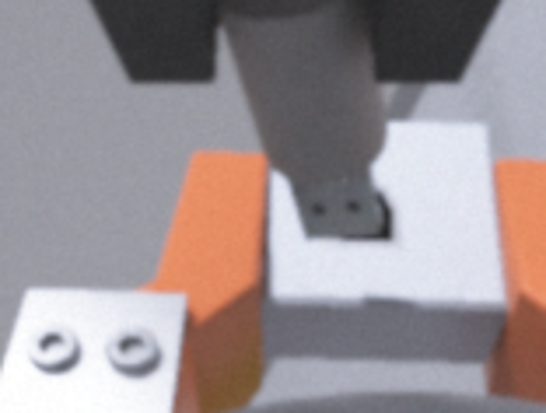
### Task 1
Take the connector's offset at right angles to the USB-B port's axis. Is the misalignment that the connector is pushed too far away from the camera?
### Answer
No
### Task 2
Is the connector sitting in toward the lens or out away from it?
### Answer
in
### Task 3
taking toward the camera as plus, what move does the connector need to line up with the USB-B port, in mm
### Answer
-8.3 mm
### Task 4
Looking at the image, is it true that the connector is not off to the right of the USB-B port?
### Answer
Yes
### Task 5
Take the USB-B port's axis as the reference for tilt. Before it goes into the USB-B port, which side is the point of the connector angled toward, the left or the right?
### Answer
It's angled toward the right.
